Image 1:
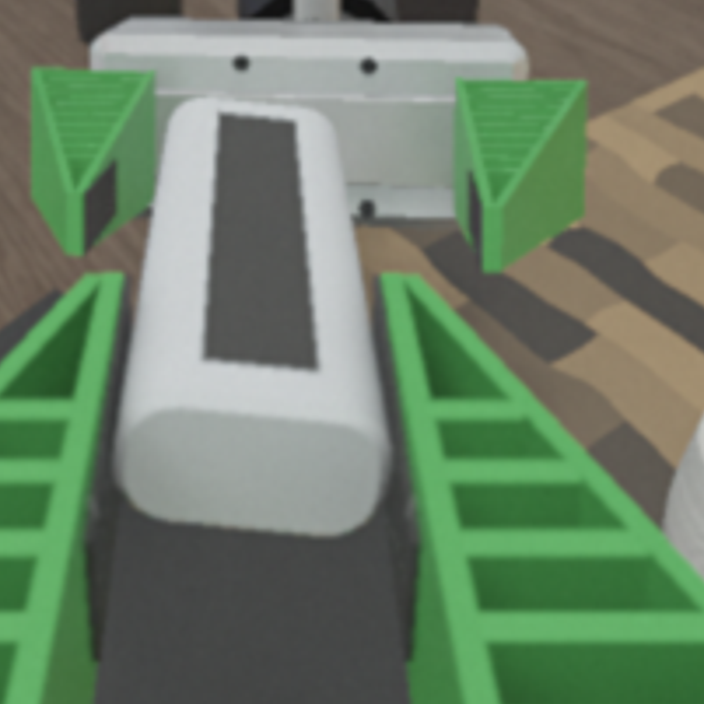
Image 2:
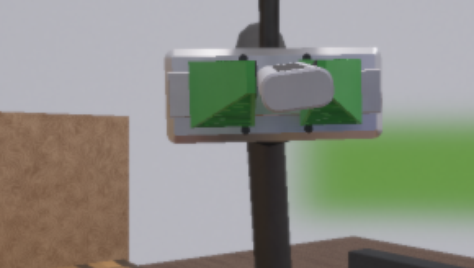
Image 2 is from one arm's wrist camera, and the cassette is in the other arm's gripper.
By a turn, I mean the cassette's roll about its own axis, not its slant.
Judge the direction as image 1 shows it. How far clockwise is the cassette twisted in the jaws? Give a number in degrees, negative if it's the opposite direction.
7

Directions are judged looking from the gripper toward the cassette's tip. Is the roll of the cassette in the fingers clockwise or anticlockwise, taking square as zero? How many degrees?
7° clockwise

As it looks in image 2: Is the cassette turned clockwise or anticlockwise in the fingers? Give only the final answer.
Anticlockwise
